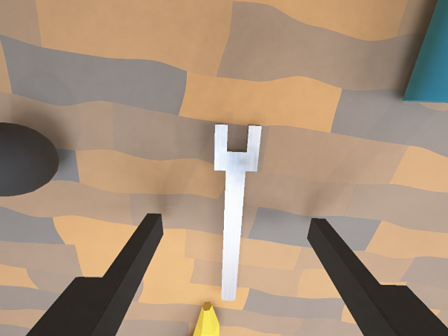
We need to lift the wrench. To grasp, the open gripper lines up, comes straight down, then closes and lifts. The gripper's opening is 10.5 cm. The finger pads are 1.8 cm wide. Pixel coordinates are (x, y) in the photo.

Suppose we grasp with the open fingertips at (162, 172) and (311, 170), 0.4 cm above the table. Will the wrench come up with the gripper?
Yes
